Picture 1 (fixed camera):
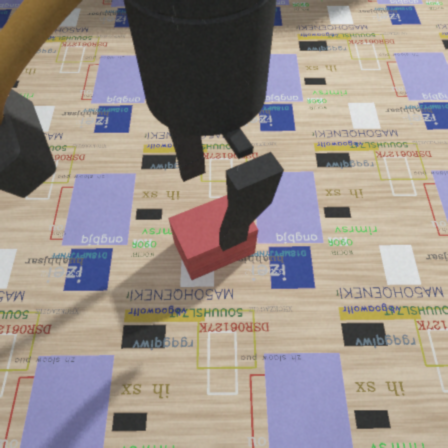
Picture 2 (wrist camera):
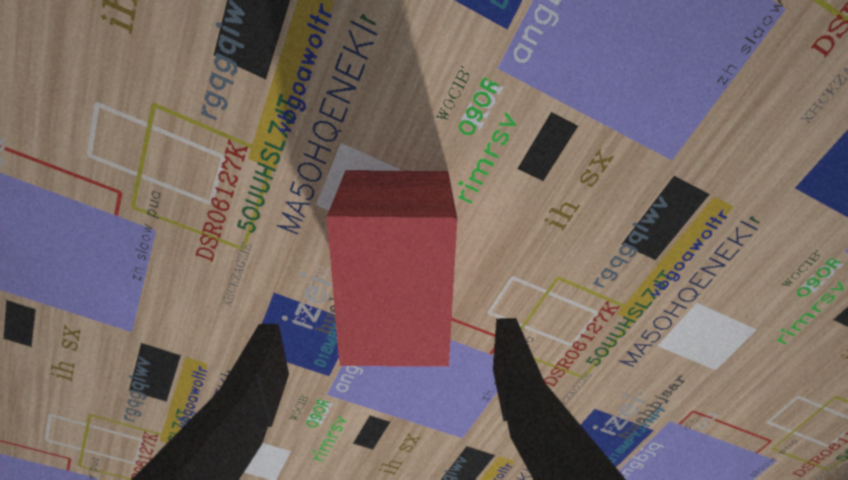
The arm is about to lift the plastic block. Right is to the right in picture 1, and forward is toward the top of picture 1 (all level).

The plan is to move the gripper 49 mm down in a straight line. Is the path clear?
Yes
